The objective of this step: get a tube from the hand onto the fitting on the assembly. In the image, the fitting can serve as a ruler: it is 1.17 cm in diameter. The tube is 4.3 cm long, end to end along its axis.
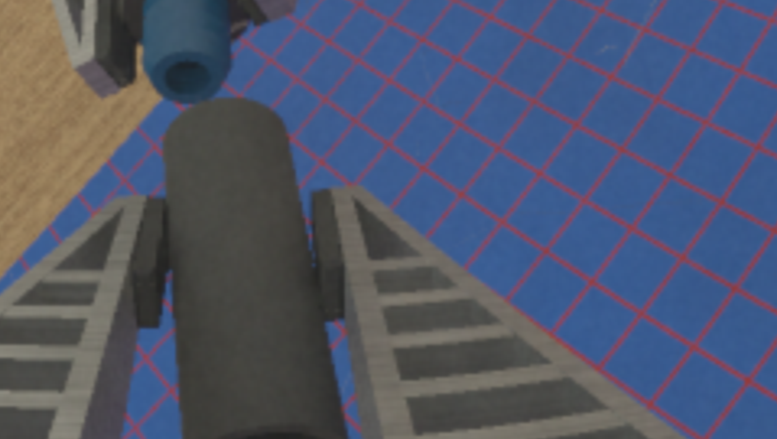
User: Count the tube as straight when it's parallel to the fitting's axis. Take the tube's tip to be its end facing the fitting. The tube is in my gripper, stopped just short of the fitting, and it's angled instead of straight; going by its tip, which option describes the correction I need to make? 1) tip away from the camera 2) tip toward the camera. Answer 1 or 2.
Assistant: 2
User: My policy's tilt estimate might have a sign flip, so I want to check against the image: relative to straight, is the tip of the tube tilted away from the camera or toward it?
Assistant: The tip is tilted away from the camera.
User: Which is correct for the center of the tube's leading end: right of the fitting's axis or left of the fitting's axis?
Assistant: right
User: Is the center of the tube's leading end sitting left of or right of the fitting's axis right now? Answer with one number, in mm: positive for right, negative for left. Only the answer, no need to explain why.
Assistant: 4.3
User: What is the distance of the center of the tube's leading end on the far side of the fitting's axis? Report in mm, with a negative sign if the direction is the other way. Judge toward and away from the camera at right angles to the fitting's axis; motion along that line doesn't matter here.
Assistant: 0.0
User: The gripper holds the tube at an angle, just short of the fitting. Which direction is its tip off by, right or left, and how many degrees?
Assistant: Left, 3 degrees
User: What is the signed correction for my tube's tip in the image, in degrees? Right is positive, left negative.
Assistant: 3°
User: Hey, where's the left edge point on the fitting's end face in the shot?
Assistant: [151, 79]
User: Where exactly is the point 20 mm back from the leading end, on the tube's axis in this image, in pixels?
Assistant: [242, 272]
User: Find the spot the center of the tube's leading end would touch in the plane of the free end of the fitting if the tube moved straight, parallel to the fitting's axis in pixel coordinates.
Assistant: [221, 77]
